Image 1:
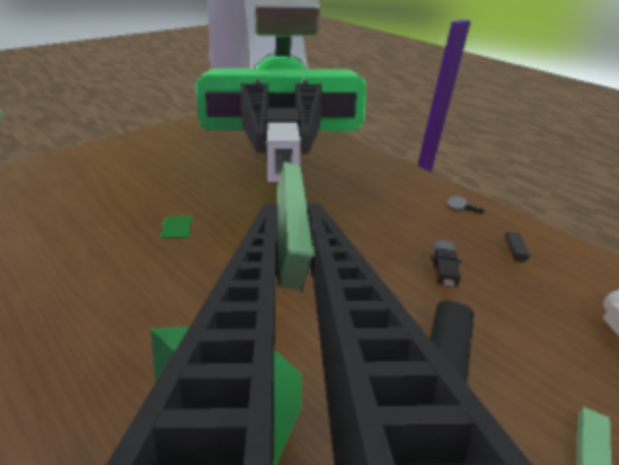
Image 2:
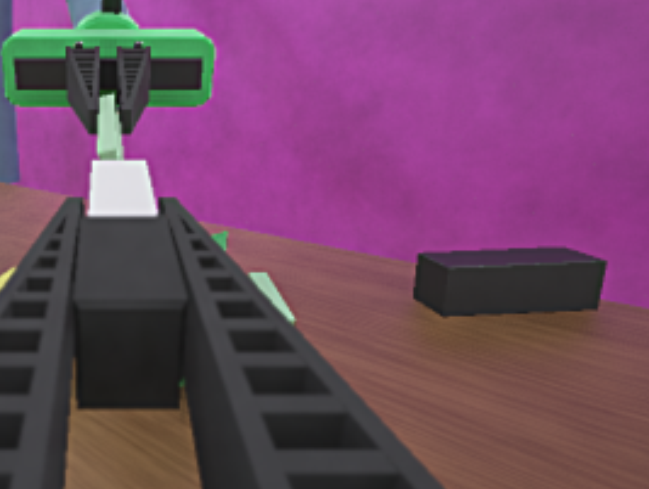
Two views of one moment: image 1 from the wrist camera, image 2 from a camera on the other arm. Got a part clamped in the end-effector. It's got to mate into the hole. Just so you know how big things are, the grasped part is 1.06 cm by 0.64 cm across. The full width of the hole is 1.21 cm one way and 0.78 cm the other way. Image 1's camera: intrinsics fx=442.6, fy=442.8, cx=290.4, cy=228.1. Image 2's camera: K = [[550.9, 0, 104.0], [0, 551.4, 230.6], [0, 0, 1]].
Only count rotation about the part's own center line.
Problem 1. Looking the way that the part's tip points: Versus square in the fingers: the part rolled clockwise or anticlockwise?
clockwise
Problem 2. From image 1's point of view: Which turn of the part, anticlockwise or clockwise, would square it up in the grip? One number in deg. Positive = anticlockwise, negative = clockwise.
+15
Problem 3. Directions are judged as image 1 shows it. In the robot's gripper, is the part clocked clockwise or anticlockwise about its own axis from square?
clockwise
